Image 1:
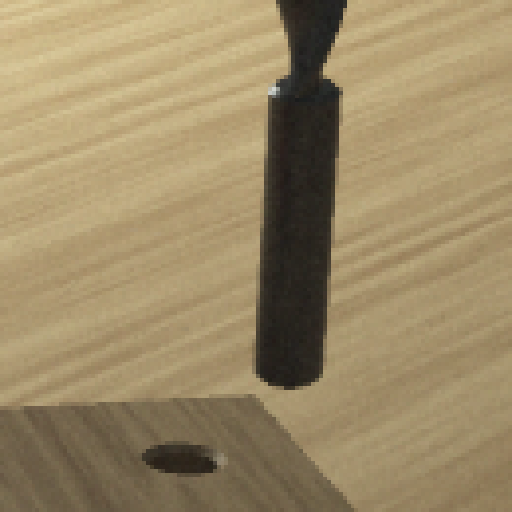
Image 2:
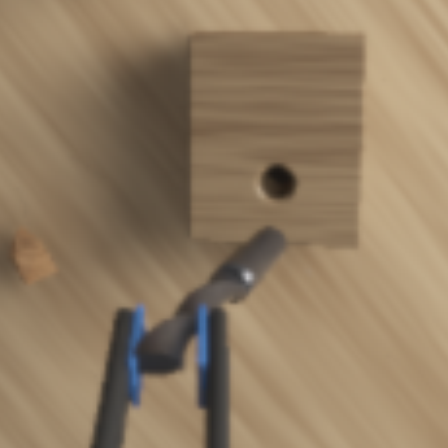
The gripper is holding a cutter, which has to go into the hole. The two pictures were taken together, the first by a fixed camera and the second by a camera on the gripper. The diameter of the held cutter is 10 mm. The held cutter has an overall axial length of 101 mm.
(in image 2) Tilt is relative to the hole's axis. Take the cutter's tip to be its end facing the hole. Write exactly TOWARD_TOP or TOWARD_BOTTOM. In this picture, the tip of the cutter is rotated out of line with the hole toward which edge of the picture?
TOWARD_BOTTOM
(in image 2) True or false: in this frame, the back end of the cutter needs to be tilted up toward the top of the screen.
False
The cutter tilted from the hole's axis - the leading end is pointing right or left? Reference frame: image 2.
right
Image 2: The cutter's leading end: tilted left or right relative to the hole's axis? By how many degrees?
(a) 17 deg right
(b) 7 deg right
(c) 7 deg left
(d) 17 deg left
b
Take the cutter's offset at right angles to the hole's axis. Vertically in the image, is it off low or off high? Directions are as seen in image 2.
Low
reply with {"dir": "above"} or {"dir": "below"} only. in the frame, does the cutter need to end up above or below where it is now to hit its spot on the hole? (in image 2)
{"dir": "above"}
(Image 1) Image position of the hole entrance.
[183, 458]
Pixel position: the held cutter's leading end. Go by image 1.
[288, 376]
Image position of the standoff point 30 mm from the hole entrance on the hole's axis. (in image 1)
[194, 262]
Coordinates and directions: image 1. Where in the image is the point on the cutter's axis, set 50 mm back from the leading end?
[307, 52]
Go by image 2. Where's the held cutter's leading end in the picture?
[270, 243]
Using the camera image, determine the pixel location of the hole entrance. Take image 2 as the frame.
[276, 183]
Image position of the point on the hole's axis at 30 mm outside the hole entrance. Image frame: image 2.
[267, 207]
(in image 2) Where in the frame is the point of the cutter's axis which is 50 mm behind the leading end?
[225, 289]
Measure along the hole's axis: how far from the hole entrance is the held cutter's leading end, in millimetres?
12.1 mm
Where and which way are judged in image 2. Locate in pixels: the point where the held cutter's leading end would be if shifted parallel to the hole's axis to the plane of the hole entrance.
[273, 232]
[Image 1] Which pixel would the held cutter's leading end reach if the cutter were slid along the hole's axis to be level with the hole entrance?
[282, 454]
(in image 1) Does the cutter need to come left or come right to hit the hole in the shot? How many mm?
Left, 14.2 mm
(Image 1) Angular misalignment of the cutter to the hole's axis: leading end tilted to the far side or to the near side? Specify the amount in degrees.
far side, 8 deg
